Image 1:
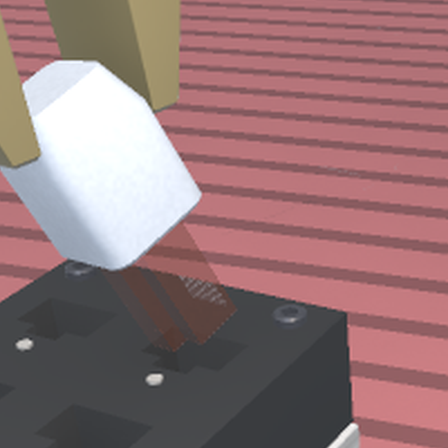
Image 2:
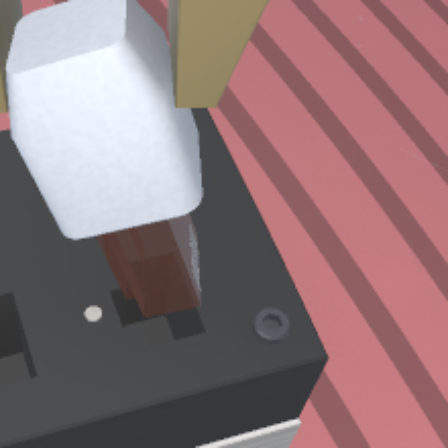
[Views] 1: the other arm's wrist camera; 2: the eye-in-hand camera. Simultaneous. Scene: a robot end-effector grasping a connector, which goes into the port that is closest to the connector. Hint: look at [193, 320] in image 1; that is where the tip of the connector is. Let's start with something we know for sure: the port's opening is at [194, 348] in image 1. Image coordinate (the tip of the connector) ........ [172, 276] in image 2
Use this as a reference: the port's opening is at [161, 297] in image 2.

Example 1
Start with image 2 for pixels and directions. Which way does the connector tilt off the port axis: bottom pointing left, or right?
right
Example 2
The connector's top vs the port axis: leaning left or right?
left
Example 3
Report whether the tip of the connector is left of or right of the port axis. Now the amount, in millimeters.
right, 0.9 mm
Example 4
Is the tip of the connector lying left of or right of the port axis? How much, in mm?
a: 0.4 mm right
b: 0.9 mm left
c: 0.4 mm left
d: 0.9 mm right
d
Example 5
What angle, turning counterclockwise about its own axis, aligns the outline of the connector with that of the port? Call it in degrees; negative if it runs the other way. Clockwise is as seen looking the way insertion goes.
17
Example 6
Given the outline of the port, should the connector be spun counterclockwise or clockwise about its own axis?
counterclockwise
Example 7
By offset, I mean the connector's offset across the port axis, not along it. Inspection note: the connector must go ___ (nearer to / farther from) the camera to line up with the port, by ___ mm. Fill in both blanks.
Nearer to, 1.0 mm
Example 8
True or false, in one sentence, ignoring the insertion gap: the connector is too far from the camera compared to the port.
True, it is too far from the camera.
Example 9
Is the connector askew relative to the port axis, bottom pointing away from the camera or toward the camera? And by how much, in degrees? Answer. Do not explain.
toward, 8°
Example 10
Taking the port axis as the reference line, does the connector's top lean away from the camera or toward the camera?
away
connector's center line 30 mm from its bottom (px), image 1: [63, 123]
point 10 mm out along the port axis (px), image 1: [184, 278]
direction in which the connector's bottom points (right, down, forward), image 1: [0.41, 0.70, 0.59]
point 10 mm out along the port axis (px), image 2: [167, 248]
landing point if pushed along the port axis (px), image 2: [170, 291]
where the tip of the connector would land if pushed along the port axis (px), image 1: [196, 343]
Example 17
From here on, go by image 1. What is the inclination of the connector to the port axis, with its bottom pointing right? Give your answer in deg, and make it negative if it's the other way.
22
